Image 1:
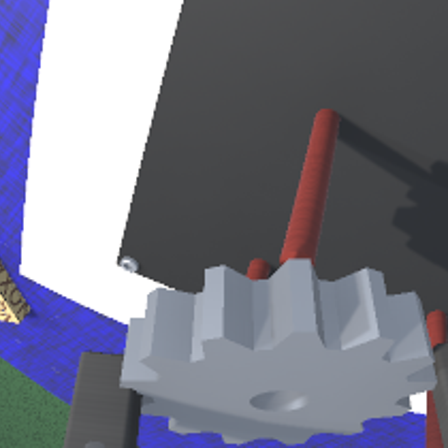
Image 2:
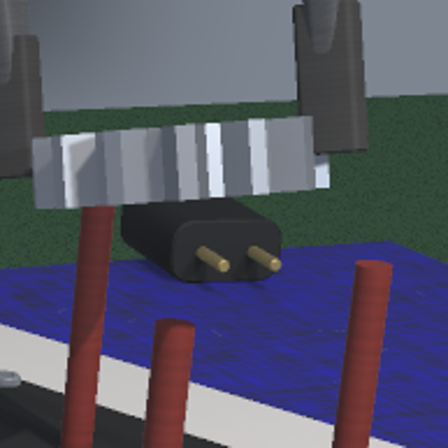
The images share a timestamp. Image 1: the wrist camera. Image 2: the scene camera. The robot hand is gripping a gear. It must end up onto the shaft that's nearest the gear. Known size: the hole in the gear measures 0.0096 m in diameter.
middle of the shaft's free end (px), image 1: (297, 263)
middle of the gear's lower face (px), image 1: (277, 339)
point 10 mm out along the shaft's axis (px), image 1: (288, 298)
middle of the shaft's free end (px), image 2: (175, 324)
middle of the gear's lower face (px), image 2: (180, 198)
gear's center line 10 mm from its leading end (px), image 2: (177, 140)
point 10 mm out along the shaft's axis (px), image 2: (180, 269)
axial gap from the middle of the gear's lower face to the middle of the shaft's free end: 24 mm
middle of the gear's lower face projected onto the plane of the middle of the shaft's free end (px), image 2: (166, 329)
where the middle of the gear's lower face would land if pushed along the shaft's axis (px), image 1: (298, 250)

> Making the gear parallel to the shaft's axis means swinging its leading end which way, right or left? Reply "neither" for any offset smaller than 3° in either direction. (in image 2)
left

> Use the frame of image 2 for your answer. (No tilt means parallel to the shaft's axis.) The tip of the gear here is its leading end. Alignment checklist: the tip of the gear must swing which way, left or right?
left

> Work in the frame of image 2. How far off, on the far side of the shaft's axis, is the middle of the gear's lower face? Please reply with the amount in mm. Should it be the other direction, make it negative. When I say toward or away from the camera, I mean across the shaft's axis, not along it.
-4

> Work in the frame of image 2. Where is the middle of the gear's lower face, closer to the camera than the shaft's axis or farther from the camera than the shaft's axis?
closer

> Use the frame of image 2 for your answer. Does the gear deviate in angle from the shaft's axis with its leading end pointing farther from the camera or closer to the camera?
closer

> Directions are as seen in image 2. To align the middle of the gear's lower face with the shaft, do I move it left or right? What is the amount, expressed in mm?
right, 1 mm

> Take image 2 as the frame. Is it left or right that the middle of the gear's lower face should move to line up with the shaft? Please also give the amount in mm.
right, 1 mm
